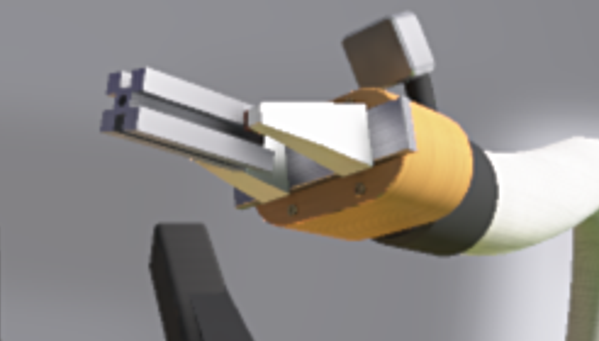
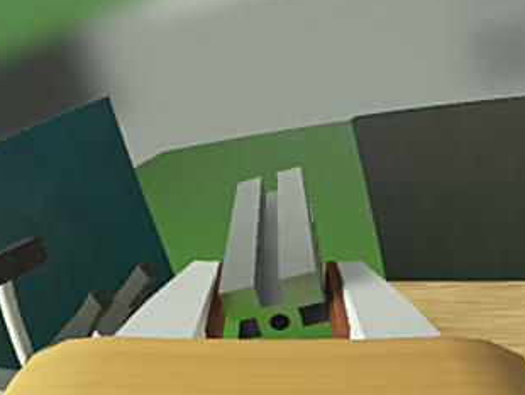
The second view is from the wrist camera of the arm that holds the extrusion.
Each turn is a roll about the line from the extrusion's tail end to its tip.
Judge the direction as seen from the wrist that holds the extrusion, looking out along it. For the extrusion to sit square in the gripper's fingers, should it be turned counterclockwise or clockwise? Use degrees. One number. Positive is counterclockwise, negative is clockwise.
-15
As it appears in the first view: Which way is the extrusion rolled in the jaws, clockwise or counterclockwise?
clockwise
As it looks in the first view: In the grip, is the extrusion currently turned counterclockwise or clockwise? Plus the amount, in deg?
clockwise, 15 degrees
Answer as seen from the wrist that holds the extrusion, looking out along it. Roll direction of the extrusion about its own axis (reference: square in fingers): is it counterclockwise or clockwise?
counterclockwise
